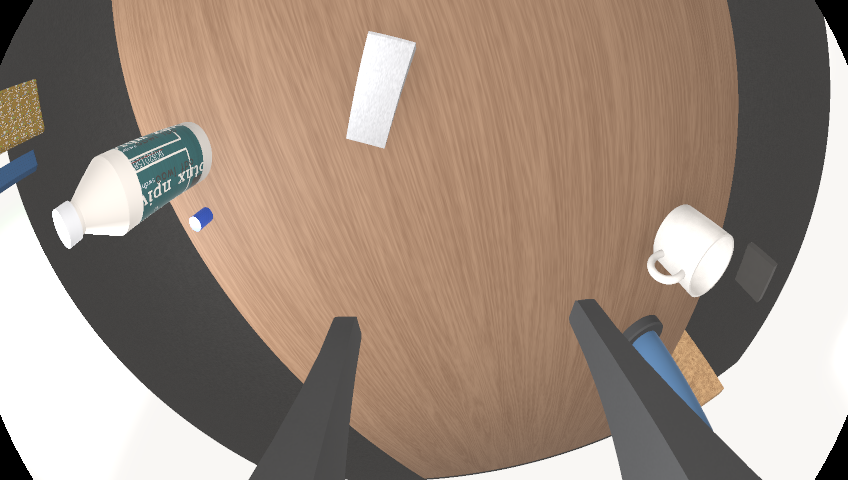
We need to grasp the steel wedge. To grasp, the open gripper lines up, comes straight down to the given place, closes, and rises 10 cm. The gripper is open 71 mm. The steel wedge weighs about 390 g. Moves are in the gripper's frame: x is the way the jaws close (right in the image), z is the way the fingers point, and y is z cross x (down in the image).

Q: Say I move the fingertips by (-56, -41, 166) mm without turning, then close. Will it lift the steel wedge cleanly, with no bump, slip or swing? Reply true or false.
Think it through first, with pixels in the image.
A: Open fingertips: (324, 129) and (410, 120)
Their height above the table: 8 mm
Way in: clear.
The fingers overlap it by 5 mm from their tips.
They meet a corner or a slope.
That's too steep for friction to hold.
Answer: false
